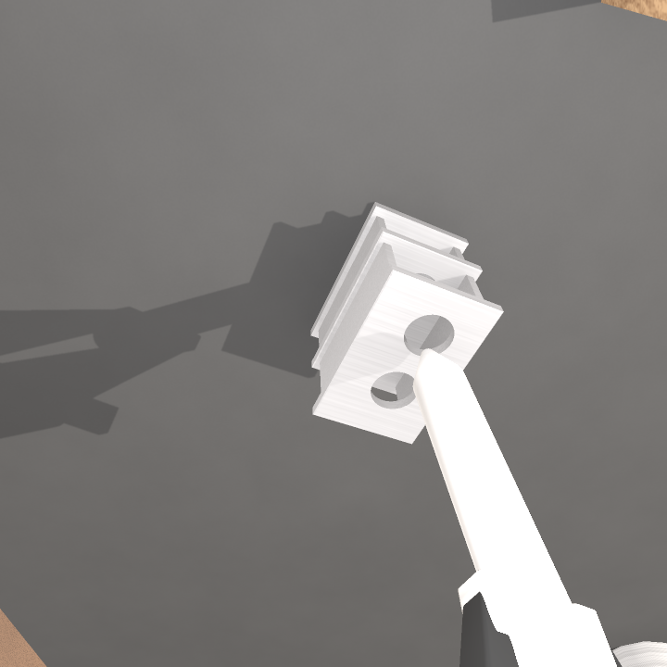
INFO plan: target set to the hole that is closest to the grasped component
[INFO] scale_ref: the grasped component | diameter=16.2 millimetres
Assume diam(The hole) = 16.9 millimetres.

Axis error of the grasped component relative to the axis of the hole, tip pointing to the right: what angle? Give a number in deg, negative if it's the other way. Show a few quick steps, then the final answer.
Tip at [427, 353]
50 mm back along its center line: [474, 470]
If it were straight, that would be at [460, 468]
The difference has a component of 13.1 px to the right
At about 3.93 px/mm, that's 13.1 / 3.93 = 3.3 mm
Its rear end leans asin(3.3 / 50) = 4° that way, so its tip points to the left
So: -4
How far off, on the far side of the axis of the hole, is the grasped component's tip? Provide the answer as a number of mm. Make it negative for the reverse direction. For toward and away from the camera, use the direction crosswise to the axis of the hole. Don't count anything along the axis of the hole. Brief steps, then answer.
Tip at [427, 353], hole at [429, 336]
Gap along the axis ≈ 6.4 mm
Pushed straight in, it lands at [423, 342]
Its miss has a component of 4.4 px further from the camera
Scale that way ≈ 2.42 px/mm
Offset = 4.4 / 2.42 = 1.8 mm
So: 1.8
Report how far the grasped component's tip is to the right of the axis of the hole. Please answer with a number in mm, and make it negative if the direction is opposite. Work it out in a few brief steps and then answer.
Tip at [427, 353], hole at [429, 336]
Gap along the axis ≈ 6.4 mm
Pushed straight in, it lands at [423, 342]
Its miss has a component of 6.6 px to the left
Scale that way ≈ 3.04 px/mm
Offset = 6.6 / 3.04 = 2.2 mm
So: -2.2
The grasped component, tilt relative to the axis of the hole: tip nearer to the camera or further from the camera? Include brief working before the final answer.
If it were straight, the grasped component would be seen about 38° from end-on
It's seen about 41° from end-on
Its rear end leans 41 - 38 = 3° further from the camera, so its tip points nearer to the camera
So: nearer
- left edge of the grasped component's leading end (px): [421, 355]
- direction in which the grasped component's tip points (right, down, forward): [-0.12, -0.58, 0.81]
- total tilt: 5°
